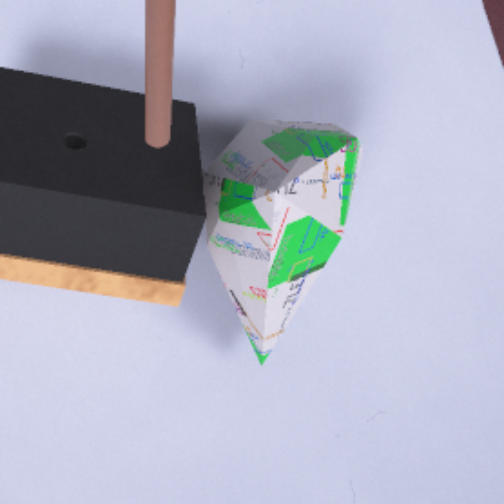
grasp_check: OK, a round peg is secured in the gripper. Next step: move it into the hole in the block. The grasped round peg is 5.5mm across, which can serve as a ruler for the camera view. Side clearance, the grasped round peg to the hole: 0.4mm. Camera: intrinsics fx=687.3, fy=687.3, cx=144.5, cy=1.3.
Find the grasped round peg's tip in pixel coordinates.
(157, 137)

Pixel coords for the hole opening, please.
(74, 140)

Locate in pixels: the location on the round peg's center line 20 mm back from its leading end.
(158, 73)

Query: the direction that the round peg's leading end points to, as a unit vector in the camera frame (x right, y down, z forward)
[0.00, 0.75, 0.66]

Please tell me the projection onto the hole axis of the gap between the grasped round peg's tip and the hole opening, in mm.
39

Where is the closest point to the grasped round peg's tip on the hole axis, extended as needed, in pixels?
(100, 27)

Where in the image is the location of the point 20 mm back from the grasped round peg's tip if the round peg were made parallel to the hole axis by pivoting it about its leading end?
(180, 60)

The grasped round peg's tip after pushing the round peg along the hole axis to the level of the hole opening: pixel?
(120, 261)

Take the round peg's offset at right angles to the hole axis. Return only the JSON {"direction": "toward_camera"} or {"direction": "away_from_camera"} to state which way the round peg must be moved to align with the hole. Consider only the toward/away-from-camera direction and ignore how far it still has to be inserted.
{"direction": "away_from_camera"}

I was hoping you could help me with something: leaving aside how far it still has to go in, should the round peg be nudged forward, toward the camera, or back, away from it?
back

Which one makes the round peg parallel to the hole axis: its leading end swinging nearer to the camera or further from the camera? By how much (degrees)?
15 deg nearer

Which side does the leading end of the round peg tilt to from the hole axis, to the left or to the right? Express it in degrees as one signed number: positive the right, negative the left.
11

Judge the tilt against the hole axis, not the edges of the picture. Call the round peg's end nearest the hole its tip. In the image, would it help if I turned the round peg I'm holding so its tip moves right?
No
